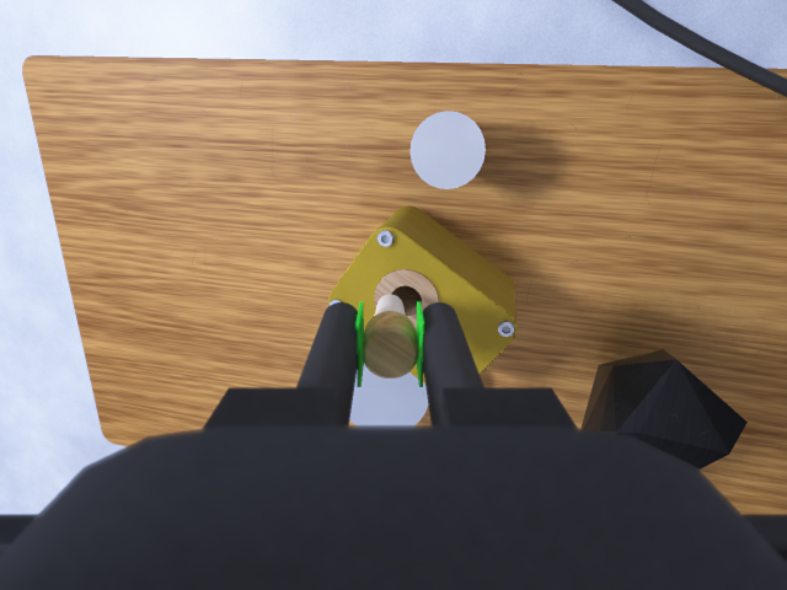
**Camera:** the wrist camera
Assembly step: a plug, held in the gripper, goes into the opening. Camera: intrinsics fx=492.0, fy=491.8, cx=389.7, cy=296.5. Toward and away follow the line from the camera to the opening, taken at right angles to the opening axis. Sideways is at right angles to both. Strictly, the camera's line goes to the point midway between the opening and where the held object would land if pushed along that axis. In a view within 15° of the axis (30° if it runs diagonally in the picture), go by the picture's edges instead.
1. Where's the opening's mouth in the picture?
(405, 301)

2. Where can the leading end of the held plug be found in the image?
(390, 306)

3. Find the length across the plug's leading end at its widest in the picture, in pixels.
26

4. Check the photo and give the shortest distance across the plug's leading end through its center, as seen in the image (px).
25

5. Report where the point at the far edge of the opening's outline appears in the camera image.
(398, 314)

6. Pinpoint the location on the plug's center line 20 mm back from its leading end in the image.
(390, 325)

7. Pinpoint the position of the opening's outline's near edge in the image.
(413, 288)

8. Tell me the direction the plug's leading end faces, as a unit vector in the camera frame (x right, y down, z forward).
[0.00, -0.31, 0.95]

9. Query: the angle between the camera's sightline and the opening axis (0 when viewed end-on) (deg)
24

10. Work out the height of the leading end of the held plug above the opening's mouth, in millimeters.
9.9

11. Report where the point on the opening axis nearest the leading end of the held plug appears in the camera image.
(401, 310)

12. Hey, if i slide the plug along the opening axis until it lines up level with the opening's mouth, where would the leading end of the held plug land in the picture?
(395, 297)

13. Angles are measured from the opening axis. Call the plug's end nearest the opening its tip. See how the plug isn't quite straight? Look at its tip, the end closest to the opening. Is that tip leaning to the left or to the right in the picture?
Left

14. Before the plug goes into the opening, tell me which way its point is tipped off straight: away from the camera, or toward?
Away

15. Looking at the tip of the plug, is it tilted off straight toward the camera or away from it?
Away
